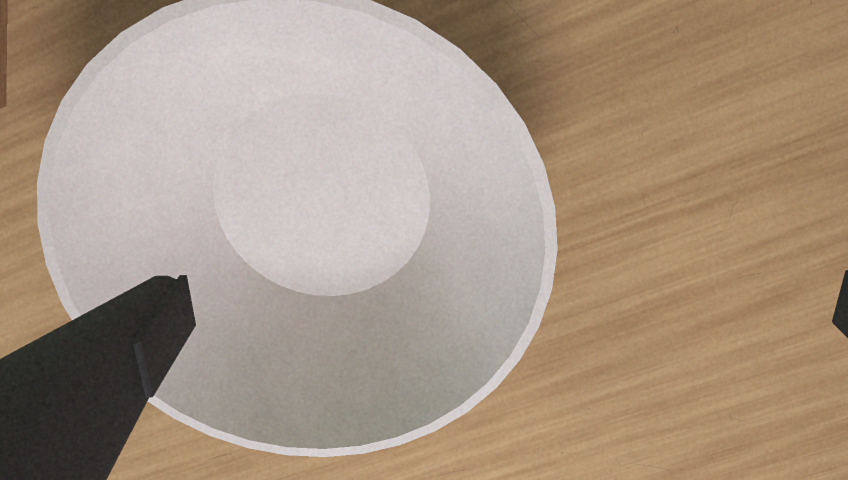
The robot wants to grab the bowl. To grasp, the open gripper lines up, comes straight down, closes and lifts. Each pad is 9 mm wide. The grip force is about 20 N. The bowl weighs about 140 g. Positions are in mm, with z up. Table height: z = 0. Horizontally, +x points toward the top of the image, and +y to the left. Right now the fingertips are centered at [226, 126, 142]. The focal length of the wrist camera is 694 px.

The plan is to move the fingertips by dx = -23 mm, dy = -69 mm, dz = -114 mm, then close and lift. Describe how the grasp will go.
A finger hits the bowl on the way in.

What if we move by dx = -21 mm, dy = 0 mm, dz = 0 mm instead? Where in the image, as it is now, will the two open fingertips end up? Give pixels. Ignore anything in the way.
[210, 411] and [804, 410]

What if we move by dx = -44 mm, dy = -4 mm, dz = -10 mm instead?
[264, 476] and [771, 476]
